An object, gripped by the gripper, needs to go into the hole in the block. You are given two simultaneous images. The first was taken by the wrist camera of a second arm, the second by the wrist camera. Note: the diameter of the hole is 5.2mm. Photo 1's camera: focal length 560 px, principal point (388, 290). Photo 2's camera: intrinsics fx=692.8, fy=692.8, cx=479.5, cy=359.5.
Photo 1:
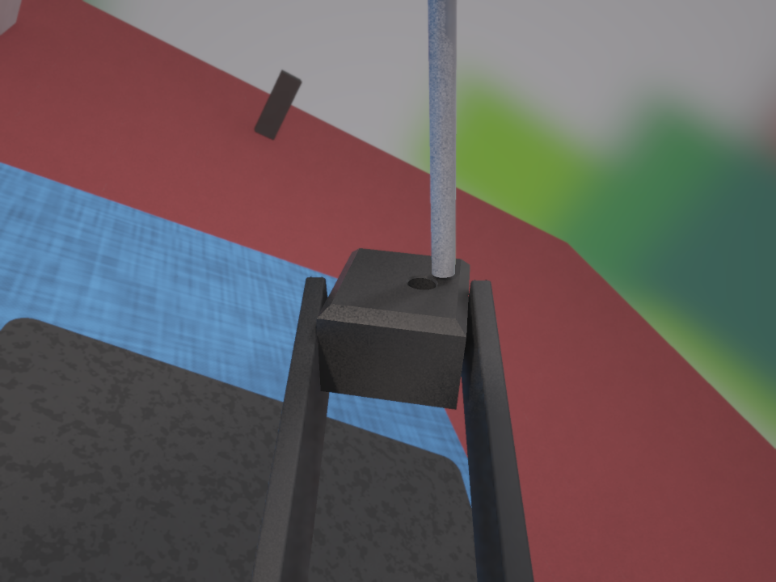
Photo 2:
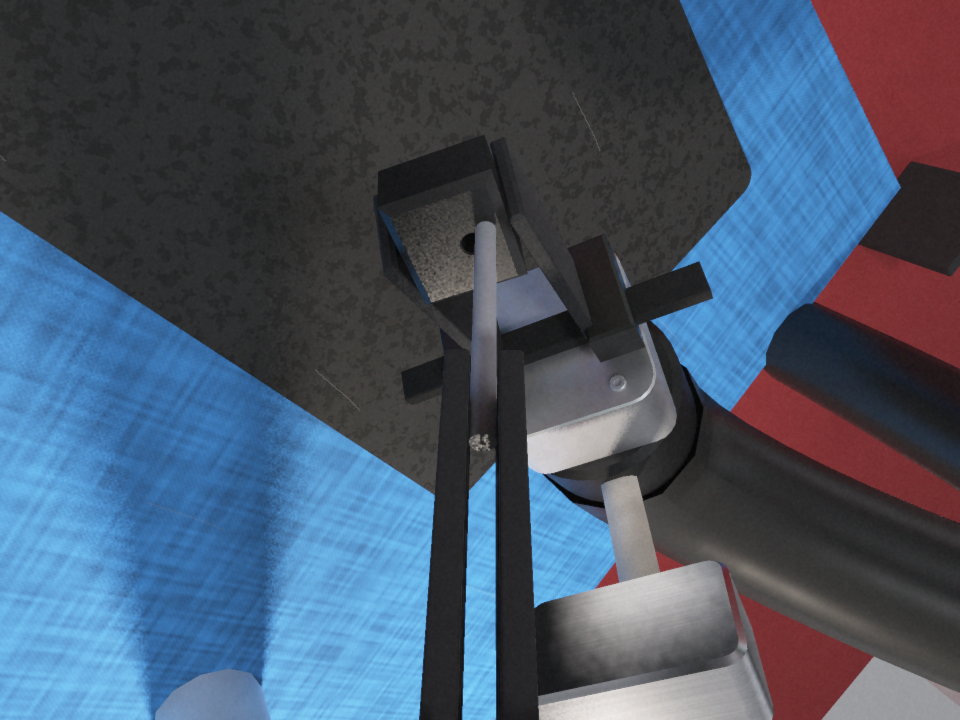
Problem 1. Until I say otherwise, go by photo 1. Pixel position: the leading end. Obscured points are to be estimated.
(443, 272)

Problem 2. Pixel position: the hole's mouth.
(421, 282)

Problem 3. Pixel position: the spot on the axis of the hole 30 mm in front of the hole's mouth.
(436, 116)

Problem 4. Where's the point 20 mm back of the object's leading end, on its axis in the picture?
(442, 167)

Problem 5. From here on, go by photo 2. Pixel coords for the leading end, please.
(485, 230)

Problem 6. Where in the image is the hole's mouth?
(473, 243)

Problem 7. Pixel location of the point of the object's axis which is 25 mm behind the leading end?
(484, 307)

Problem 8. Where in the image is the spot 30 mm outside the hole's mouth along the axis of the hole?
(486, 336)

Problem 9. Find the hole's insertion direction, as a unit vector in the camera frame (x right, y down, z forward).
[-0.09, -0.70, 0.71]

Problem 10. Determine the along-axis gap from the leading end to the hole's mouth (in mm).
1.0

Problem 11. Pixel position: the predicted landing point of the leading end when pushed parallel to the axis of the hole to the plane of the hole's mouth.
(485, 227)

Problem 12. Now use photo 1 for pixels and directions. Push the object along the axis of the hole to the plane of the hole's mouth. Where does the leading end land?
(442, 277)

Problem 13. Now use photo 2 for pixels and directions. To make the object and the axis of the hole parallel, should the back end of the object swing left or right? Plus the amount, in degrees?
6° right

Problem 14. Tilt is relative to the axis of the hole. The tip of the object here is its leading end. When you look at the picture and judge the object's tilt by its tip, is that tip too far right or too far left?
The tip is too far right.

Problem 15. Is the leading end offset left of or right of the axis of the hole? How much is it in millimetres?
3.0 mm right

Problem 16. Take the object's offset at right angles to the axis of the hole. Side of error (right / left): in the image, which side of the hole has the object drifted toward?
Right

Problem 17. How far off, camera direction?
3.8 mm too close to the camera.

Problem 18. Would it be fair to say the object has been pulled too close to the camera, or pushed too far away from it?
pulled

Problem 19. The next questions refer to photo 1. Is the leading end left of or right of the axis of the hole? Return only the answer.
Right

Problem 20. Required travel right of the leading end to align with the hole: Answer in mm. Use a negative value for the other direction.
-3.8
